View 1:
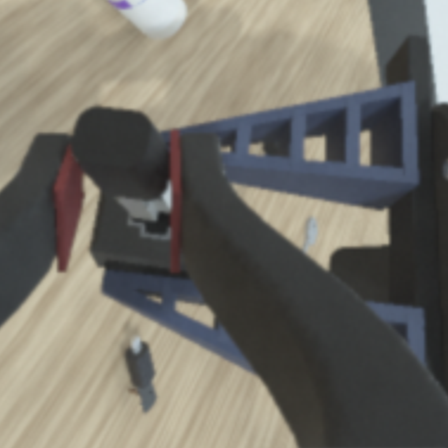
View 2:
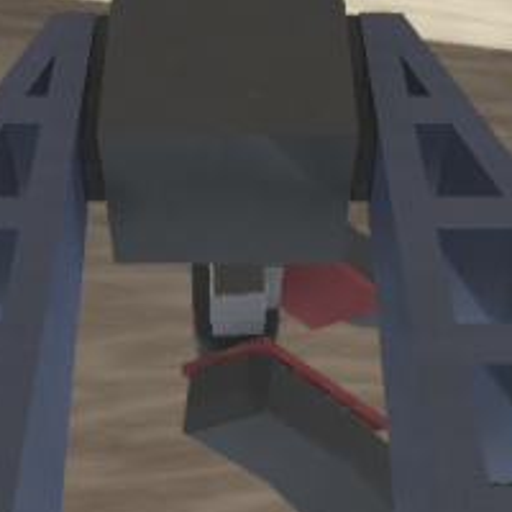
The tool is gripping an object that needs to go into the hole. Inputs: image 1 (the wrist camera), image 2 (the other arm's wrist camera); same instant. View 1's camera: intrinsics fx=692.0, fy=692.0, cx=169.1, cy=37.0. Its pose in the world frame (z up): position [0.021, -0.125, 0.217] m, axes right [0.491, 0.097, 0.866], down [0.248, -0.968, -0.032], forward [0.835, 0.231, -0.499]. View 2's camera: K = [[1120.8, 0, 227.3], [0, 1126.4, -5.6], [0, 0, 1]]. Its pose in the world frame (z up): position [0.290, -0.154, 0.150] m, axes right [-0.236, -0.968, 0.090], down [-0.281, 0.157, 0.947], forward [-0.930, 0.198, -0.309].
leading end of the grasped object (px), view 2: [237, 248]
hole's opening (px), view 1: [158, 210]
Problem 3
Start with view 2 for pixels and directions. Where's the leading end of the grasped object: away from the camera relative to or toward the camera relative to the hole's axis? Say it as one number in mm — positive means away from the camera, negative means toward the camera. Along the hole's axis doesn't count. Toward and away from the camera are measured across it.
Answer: 1.8
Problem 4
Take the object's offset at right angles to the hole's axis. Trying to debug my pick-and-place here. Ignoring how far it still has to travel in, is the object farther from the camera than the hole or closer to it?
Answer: Farther
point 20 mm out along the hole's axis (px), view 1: [157, 186]
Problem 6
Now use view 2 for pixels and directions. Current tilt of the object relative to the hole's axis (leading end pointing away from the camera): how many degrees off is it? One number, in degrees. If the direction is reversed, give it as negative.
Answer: -10.4
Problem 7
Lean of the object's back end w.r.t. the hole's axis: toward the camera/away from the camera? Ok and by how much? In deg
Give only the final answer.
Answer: away, 10.4°
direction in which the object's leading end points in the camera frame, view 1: [0.18, 0.49, 0.85]
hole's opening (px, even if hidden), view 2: [237, 194]
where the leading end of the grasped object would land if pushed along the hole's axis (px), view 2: [238, 182]
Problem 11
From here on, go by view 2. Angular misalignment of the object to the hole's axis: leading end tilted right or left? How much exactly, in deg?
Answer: right, 0.9°
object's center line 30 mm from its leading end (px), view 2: [233, 329]
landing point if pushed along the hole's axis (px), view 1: [151, 210]
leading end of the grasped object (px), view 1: [149, 194]
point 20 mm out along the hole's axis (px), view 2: [236, 288]
